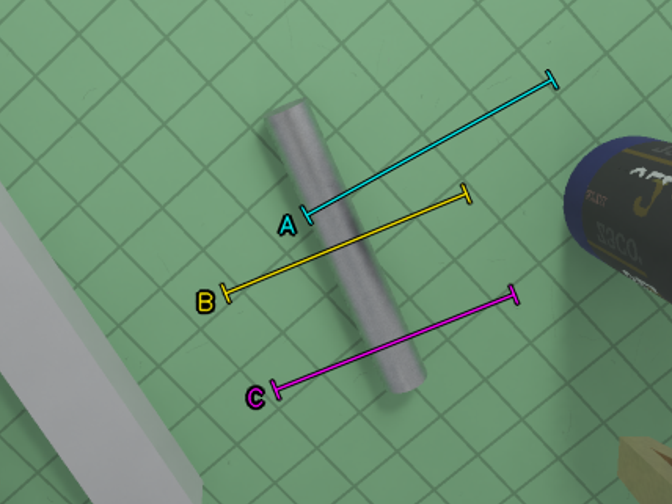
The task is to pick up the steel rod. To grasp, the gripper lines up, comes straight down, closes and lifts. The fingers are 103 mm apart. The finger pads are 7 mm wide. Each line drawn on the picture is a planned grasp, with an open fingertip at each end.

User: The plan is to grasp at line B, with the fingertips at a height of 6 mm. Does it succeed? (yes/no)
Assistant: yes
